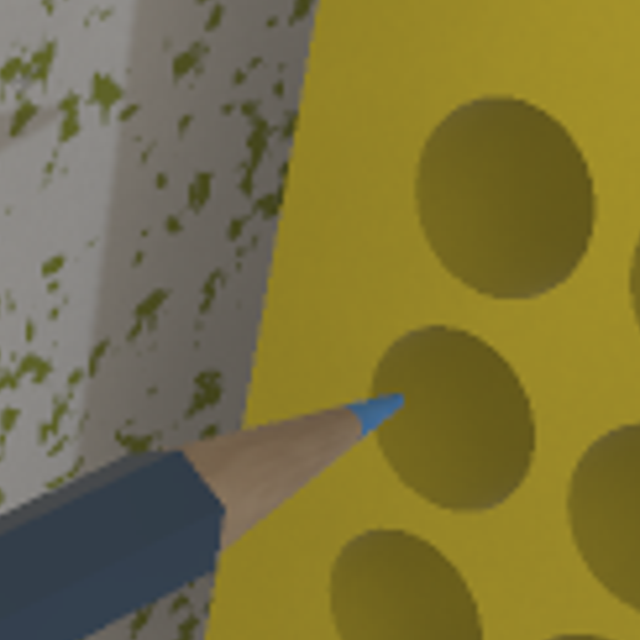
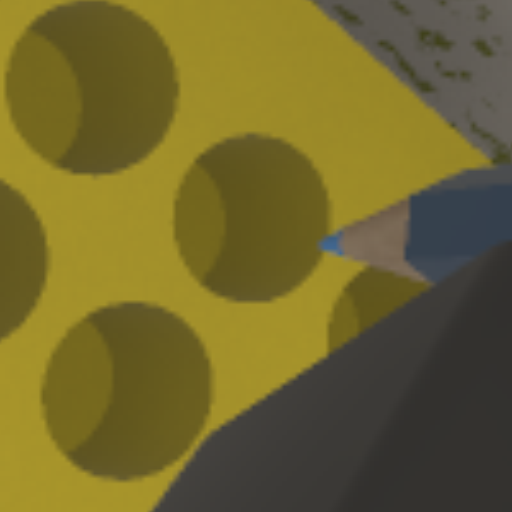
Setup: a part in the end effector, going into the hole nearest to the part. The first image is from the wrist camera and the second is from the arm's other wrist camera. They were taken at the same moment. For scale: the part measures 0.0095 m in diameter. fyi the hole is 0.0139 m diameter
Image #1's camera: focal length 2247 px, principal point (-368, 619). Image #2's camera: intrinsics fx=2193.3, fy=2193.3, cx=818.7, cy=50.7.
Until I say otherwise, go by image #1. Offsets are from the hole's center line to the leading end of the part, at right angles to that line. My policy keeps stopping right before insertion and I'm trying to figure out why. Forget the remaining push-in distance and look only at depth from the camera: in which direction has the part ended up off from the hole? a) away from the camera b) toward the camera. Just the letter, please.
b

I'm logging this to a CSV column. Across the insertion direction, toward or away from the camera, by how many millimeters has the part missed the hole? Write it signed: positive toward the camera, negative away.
2.6

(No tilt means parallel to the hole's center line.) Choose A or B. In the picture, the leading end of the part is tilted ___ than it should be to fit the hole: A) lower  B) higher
B

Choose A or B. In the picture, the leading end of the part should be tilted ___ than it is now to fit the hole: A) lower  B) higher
A

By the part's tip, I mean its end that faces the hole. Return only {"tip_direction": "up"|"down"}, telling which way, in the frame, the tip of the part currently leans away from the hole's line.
{"tip_direction": "up"}

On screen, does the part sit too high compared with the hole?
Yes

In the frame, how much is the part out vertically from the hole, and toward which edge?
2.8 mm, toward the top edge
